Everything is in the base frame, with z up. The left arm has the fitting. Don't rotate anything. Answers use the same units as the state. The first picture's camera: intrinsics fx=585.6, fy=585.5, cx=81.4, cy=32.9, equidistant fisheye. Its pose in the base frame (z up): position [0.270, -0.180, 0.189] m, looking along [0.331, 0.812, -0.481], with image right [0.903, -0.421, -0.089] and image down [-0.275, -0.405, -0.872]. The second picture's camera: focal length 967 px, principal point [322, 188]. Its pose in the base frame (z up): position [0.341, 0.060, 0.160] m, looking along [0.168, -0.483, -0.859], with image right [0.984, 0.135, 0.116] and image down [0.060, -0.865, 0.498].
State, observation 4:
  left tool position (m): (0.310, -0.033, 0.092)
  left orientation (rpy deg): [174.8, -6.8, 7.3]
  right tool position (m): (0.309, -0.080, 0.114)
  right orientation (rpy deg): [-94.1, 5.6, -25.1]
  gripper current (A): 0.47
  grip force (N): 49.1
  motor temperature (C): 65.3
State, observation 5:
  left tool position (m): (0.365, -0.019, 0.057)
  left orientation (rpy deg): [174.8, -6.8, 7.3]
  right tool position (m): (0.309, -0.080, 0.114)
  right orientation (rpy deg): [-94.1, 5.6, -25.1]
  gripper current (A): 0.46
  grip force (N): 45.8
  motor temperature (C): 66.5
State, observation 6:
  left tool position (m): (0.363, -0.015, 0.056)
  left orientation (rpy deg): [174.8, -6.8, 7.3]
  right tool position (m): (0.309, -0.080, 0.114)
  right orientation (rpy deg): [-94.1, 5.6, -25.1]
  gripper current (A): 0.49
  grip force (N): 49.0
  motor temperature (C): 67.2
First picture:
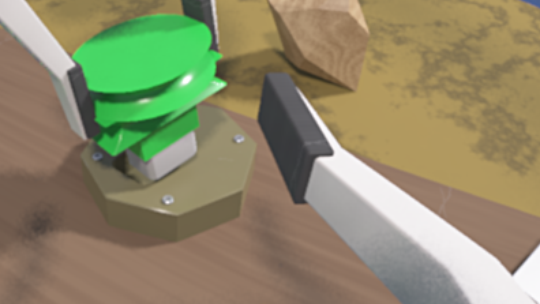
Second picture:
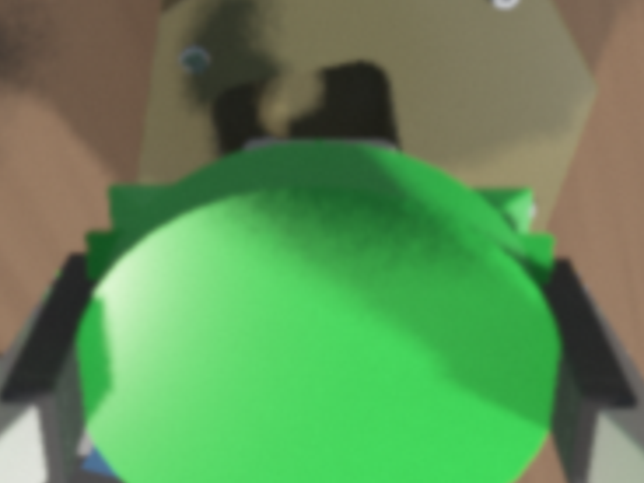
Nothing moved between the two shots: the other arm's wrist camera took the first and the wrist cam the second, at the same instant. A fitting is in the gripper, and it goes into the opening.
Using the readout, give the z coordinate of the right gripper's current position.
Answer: 0.114

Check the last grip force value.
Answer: 49.0 N
